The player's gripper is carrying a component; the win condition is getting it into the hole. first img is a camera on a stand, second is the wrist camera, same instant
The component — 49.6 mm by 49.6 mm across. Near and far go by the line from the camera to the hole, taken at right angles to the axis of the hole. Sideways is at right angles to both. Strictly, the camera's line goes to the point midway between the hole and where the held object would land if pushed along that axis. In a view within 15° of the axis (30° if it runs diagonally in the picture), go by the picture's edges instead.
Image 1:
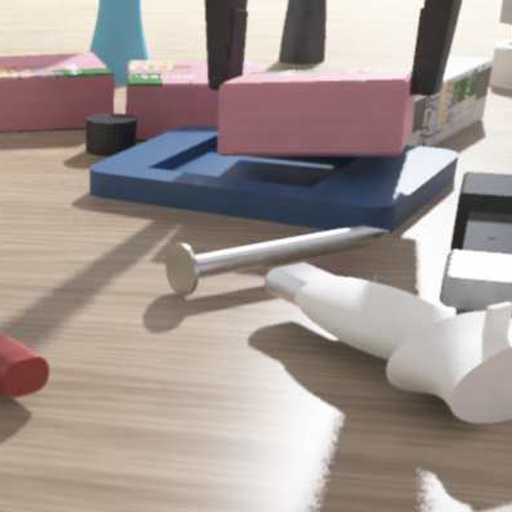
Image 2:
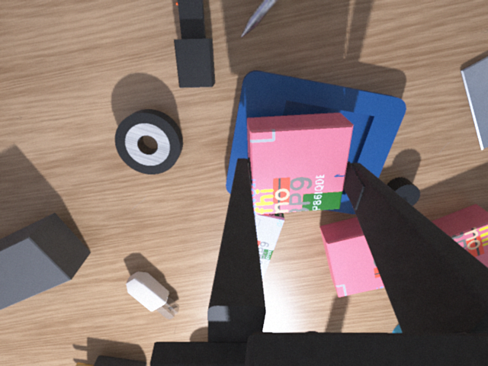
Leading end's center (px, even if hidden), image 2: (291, 156)

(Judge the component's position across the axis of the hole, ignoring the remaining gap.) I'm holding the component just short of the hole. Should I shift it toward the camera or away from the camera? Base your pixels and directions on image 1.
I should shift it away from the camera.

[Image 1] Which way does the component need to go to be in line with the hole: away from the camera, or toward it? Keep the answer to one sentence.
It needs to go away from the camera.
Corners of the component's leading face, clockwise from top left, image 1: (221, 156), (250, 136), (408, 135), (397, 155)
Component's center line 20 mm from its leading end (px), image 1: (321, 74)
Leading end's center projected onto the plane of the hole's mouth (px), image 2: (290, 154)

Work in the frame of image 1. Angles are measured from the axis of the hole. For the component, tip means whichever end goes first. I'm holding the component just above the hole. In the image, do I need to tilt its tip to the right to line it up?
No

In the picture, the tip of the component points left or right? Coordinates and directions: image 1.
right
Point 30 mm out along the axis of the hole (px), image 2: (332, 171)
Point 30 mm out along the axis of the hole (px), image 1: (268, 55)

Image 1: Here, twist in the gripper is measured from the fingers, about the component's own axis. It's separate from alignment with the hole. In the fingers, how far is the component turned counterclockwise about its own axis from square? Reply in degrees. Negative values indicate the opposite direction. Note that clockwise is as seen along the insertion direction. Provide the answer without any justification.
5

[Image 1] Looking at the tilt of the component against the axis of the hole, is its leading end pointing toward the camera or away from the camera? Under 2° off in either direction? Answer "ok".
Toward

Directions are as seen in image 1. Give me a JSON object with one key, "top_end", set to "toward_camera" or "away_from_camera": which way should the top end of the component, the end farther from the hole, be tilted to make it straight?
{"top_end": "toward_camera"}
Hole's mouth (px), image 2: (318, 151)
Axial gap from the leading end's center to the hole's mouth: 4.8 mm
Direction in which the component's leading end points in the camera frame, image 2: [-0.07, -0.52, 0.85]
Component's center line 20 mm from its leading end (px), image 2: (299, 174)
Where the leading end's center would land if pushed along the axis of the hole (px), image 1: (316, 161)
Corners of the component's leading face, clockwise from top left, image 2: (248, 119), (337, 113), (327, 189), (250, 194)
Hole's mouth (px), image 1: (259, 159)

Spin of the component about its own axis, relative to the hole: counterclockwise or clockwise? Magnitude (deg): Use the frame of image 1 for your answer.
Counterclockwise, 12°
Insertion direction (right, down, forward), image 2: [0.00, -0.44, 0.90]
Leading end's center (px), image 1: (317, 145)

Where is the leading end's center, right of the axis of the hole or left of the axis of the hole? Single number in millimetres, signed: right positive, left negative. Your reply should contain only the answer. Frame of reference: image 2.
-14.9

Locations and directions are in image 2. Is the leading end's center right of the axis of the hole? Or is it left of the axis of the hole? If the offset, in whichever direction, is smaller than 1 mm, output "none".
Left
